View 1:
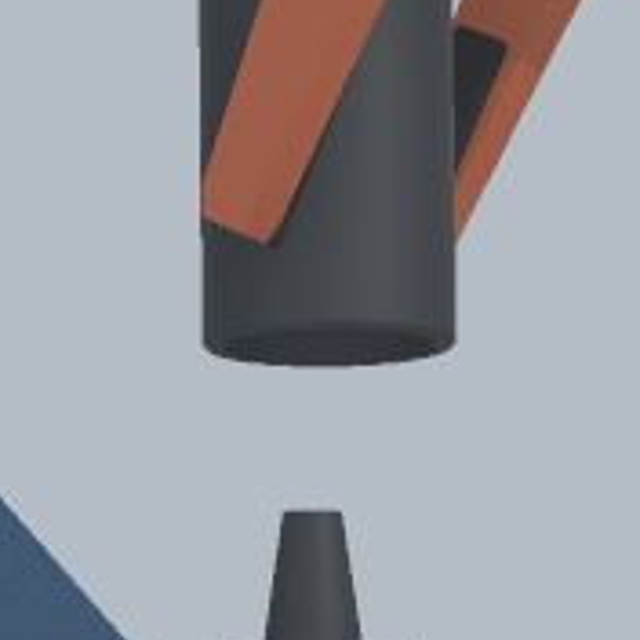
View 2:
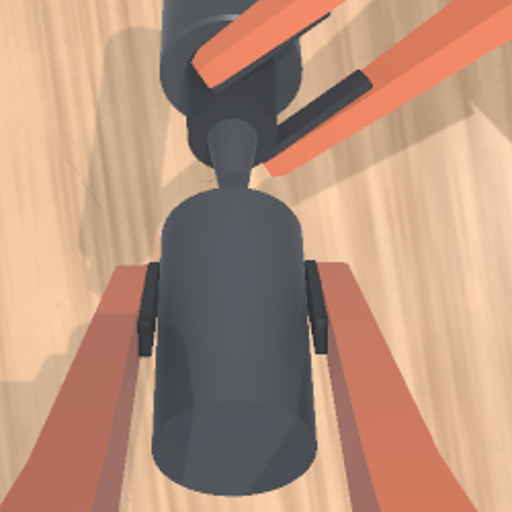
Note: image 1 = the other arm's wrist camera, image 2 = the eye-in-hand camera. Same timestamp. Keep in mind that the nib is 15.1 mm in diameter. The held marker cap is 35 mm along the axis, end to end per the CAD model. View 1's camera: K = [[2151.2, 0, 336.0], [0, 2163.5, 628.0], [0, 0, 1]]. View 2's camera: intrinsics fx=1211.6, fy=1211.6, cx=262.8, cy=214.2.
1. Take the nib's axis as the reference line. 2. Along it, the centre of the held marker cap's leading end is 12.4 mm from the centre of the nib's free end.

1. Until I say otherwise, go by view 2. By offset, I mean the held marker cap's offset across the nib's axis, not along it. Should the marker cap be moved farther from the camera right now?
Yes
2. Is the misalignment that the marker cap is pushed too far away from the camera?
No
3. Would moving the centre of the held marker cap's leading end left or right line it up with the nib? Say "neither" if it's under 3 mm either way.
neither
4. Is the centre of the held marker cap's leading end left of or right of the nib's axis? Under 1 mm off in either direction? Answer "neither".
neither
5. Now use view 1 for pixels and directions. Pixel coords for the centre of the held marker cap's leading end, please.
x=329, y=347
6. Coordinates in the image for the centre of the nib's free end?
x=312, y=512
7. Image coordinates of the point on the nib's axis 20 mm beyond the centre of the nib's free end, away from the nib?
x=310, y=247
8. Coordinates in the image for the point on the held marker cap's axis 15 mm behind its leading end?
x=326, y=149
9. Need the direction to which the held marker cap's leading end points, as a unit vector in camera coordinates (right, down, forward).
[0.01, 1.00, -0.04]
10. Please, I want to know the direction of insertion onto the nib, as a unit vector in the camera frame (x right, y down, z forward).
[0.01, 1.00, -0.03]
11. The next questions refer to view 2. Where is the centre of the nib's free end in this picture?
x=233, y=183
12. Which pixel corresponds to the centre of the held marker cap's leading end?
x=231, y=236
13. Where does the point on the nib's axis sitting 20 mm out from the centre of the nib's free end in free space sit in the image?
x=235, y=284
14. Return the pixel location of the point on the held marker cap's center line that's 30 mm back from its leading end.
x=234, y=416
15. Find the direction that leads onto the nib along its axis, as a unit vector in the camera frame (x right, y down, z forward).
[-0.03, -0.69, 0.72]
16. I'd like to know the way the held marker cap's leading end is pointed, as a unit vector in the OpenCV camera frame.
[-0.03, -0.70, 0.71]
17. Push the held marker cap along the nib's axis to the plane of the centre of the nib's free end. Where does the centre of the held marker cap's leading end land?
x=230, y=176
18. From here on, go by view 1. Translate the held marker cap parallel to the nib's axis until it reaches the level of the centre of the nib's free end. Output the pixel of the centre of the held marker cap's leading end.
x=330, y=511
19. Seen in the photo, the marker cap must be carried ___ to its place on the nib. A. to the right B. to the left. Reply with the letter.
B
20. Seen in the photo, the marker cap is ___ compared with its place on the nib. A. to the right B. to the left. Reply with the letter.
A
